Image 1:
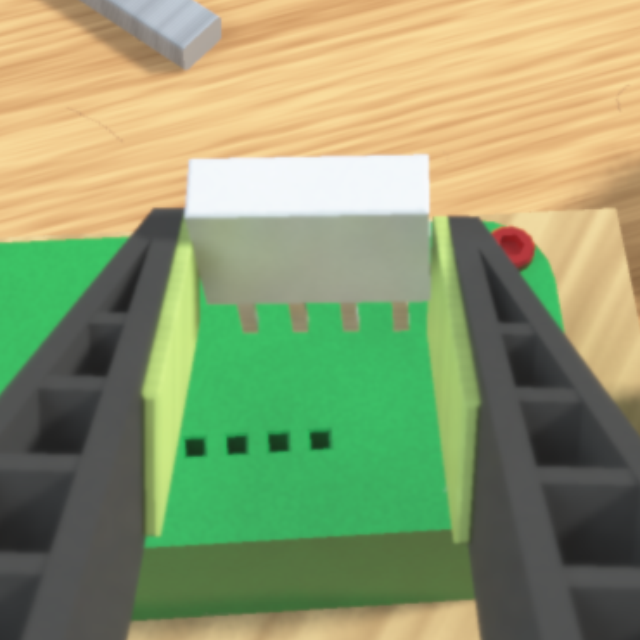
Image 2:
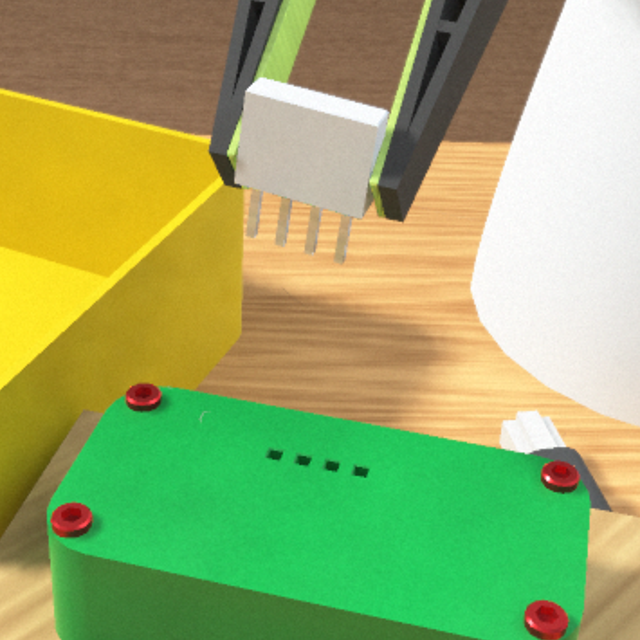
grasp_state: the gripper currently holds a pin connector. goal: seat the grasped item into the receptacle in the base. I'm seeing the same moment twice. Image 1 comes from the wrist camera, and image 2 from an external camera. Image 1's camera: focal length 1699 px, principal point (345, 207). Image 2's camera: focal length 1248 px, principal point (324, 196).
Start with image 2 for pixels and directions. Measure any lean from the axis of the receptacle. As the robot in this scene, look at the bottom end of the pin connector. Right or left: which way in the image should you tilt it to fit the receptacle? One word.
right
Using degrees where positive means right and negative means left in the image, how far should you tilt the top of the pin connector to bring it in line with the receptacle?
-5°
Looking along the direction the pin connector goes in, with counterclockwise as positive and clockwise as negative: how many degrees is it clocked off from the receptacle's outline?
-5°
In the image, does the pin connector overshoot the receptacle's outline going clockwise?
Yes.
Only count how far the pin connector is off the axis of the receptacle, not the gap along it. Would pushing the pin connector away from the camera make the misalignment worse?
Yes
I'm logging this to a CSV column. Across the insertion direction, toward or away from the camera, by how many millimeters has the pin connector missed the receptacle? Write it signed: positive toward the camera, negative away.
-7.4
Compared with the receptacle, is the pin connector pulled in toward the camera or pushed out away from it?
Pushed out
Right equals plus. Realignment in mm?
5.7 mm
